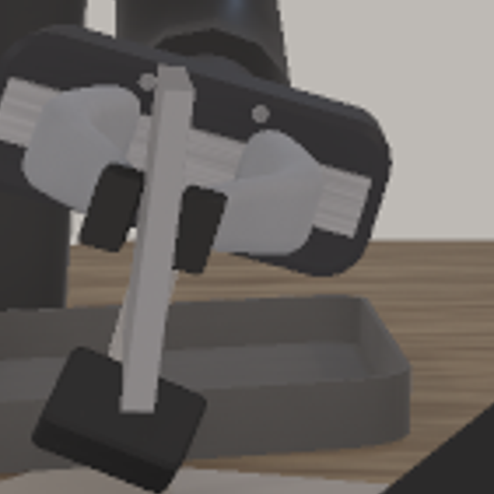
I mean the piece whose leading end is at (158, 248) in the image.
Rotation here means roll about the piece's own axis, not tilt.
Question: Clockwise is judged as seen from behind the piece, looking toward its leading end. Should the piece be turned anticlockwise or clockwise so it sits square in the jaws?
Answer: anticlockwise
